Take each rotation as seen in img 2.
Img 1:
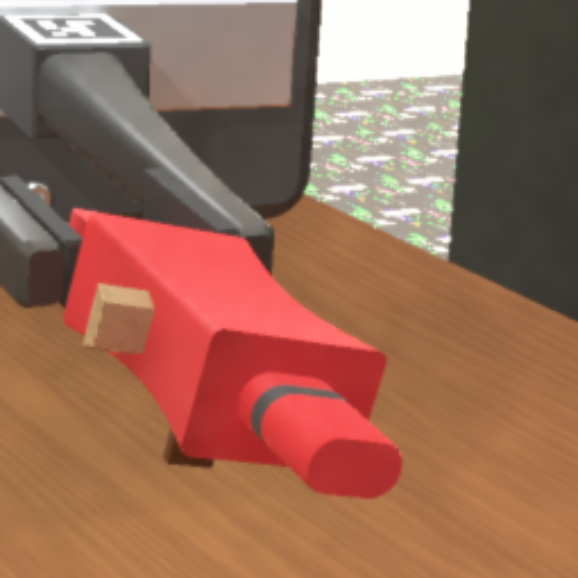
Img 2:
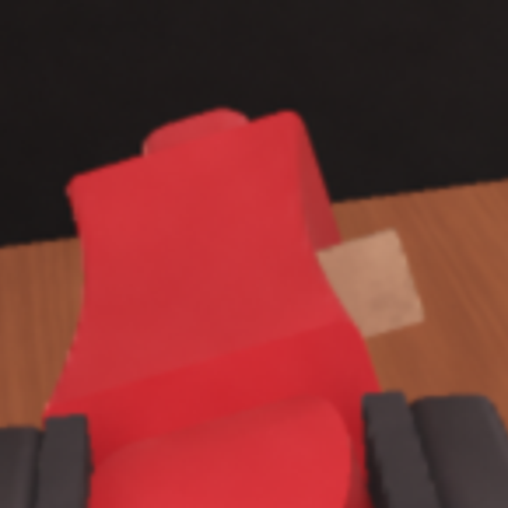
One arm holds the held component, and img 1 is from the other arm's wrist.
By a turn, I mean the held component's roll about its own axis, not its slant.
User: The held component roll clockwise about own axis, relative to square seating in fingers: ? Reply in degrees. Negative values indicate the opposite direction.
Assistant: -13.3
